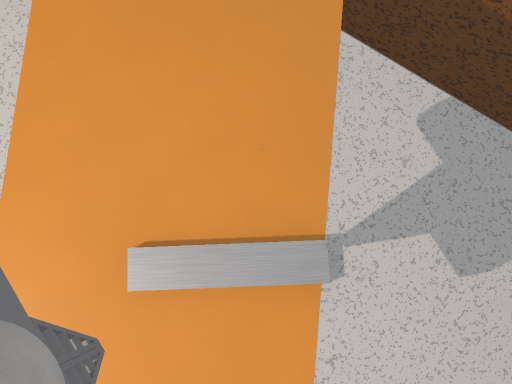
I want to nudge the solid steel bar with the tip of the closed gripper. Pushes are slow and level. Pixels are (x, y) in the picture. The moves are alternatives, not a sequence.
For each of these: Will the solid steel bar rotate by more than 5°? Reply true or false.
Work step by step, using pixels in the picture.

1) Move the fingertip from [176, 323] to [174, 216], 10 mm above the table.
Center of mass: [228, 265]
Looking along the push, its line passes 47 mm left of the center of mass.
Pushing on the left turns it clockwise.
Answer: true

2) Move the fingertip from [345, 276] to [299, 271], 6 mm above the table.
Center of mass: [228, 265]
Looking along the push, its line passes 1 mm right of the center of mass.
That leaves almost no lever to turn it.
Answer: false
